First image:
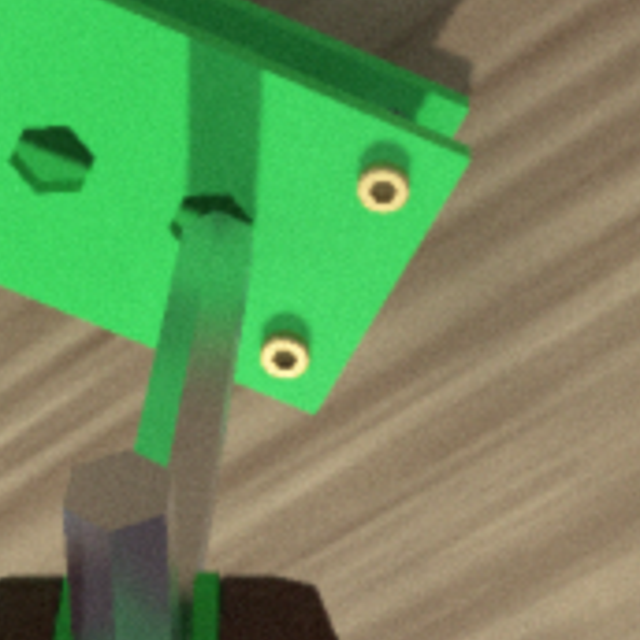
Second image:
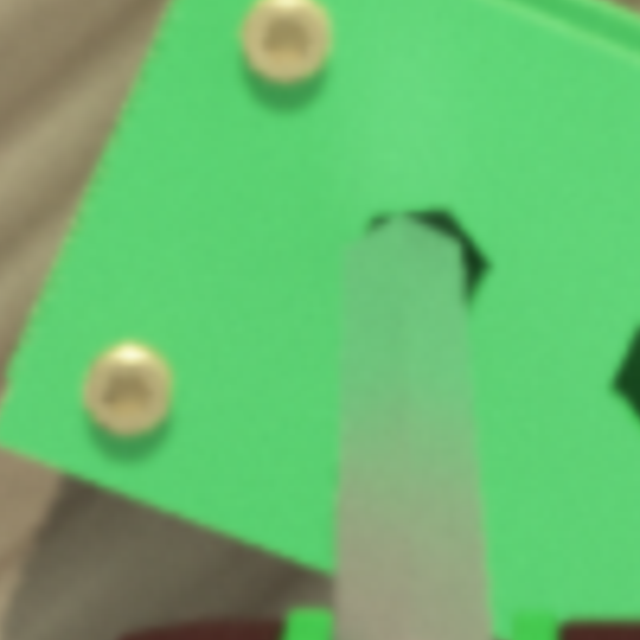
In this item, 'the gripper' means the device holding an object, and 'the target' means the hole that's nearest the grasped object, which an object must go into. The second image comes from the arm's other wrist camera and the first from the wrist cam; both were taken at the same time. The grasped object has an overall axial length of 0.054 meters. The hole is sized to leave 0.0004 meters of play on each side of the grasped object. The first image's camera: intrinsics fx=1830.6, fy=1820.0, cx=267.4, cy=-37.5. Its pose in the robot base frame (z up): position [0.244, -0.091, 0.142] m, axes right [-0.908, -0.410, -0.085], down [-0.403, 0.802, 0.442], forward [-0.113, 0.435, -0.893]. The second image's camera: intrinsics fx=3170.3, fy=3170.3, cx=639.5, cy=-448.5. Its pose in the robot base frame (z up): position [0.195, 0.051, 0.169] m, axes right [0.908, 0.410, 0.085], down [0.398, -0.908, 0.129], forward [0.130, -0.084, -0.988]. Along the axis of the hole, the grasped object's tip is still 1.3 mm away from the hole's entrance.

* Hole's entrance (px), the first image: (211, 227)
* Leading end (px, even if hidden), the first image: (218, 240)
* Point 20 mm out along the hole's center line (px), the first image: (182, 374)
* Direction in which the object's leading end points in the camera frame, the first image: [0.08, -0.44, 0.89]
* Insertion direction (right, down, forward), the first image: [0.08, -0.44, 0.89]
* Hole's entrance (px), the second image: (417, 274)
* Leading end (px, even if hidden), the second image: (402, 275)
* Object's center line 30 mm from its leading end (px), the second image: (409, 529)
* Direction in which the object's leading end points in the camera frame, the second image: [-0.08, -0.13, 0.99]
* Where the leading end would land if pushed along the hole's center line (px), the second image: (402, 266)
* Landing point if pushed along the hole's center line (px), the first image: (220, 231)

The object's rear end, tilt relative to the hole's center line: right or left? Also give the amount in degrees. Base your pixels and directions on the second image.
0°

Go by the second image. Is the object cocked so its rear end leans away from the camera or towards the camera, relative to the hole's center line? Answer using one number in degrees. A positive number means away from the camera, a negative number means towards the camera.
0

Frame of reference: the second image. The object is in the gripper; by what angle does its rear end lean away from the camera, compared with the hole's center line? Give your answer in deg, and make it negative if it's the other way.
0

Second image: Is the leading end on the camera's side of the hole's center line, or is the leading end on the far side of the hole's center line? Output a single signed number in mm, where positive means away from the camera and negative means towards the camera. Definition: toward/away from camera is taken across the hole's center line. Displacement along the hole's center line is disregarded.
-0.4

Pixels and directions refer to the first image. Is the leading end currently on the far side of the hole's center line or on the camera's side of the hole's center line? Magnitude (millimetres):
Far side, 0.3 mm

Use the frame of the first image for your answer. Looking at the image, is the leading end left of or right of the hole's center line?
Right

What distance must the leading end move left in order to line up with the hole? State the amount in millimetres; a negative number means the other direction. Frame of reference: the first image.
0.8
